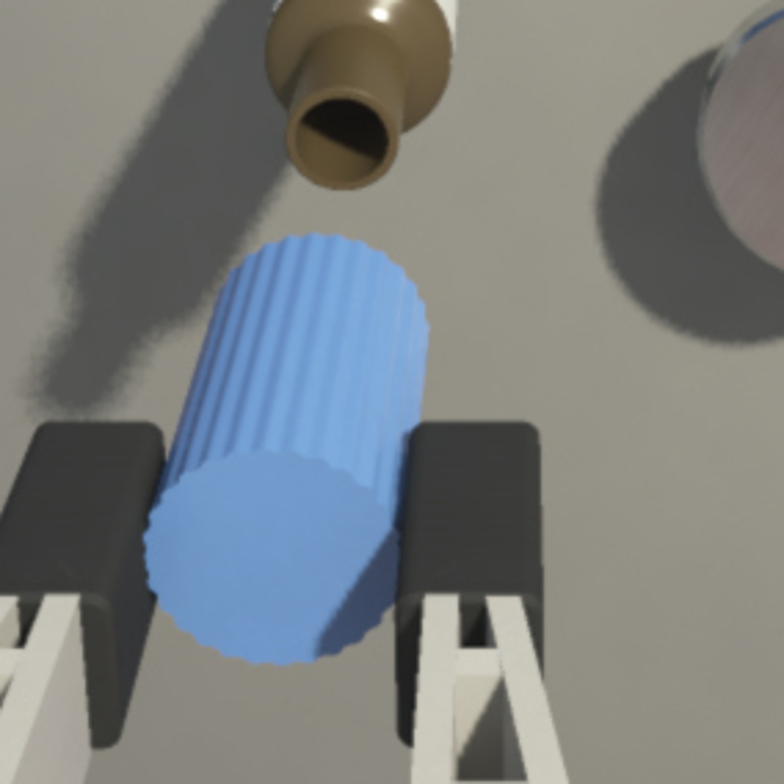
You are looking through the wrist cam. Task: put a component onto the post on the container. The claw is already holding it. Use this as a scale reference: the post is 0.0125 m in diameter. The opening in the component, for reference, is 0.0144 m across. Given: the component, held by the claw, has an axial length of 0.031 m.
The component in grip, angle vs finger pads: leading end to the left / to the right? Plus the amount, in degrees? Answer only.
1° right

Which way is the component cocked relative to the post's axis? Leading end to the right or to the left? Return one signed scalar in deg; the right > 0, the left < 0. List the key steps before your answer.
Leading end at (320, 328)
30 mm back along its center line: (274, 553)
If it were straight, that would be at (280, 546)
The difference has a component of 5.3 px to the left
At about 13.23 px/mm, that's 5.3 / 13.23 = 0.4 mm
Its back end leans asin(0.4 / 30) = 1° that way, so its leading end points to the right
Answer: 1

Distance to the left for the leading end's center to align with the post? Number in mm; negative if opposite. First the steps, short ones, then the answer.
Leading end at (320, 328), post at (341, 140)
Gap along the axis ≈ 35.1 mm
Pushed straight on, it lands at (352, 152)
Its miss has a component of 12.6 px to the right
Scale that way ≈ 9.18 px/mm
Offset = 12.6 / 9.18 = 1.4 mm
Answer: 1.4

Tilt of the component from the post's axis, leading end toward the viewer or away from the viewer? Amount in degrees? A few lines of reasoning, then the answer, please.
If it were straight, the component would be seen about 33° from end-on
It's seen about 34° from end-on
Its back end leans 34 - 33 = 1° away from the viewer, so its leading end points toward the viewer
Answer: 1° toward
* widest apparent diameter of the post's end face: 115 px
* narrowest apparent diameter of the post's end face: 103 px
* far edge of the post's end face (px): (332, 191)
